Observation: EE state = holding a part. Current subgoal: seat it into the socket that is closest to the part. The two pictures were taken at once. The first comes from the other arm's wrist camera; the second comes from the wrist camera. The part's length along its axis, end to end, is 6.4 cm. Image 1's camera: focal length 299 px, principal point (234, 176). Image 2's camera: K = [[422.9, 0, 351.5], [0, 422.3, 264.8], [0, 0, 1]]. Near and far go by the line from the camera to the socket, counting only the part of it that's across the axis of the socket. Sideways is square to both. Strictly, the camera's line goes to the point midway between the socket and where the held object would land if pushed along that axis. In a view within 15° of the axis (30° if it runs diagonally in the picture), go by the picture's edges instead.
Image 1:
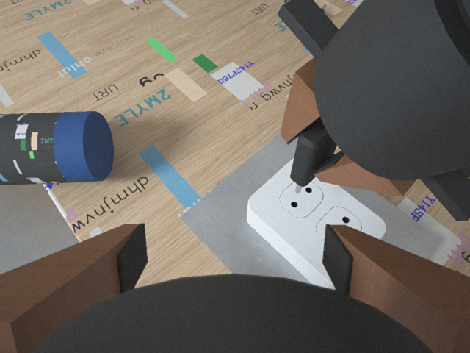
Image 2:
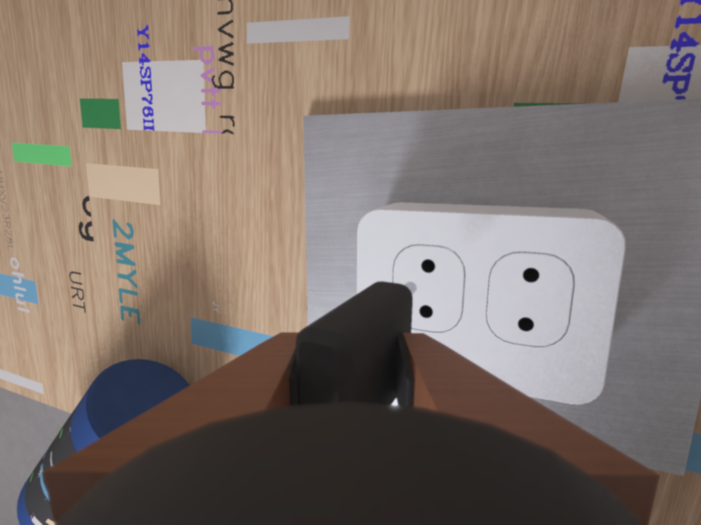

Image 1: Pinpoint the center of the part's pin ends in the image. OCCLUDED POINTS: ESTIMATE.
(305, 183)
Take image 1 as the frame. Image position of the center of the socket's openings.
(301, 197)
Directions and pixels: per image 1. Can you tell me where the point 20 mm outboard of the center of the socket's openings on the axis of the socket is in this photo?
(306, 185)
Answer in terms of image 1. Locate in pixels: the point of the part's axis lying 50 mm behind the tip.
(318, 141)
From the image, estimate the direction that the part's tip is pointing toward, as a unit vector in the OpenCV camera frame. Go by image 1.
[0.04, 0.54, 0.84]
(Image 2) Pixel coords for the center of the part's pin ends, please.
(409, 313)
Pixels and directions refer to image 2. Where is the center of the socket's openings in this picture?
(427, 289)
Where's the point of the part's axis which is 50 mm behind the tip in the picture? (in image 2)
(347, 376)
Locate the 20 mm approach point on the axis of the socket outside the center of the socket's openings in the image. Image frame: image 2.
(415, 304)
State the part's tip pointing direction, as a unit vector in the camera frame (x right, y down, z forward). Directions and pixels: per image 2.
[0.42, -0.21, 0.88]
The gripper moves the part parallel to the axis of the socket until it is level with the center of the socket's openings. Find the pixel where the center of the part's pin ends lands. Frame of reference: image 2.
(425, 293)
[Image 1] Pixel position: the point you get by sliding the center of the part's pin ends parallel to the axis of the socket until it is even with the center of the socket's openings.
(299, 198)
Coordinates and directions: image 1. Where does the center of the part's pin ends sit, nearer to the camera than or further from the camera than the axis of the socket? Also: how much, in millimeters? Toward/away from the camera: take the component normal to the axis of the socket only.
Nearer, 2 mm
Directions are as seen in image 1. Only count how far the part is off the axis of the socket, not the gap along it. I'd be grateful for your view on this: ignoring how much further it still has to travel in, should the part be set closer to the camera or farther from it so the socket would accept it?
farther
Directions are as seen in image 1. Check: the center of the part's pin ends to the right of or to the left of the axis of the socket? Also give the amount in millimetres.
Left, 1 mm
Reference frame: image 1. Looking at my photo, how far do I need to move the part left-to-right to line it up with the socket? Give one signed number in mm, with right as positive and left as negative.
+1 mm
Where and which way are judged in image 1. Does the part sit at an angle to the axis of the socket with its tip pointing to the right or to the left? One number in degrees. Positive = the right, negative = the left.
3
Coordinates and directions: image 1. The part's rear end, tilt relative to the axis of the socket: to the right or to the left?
Left
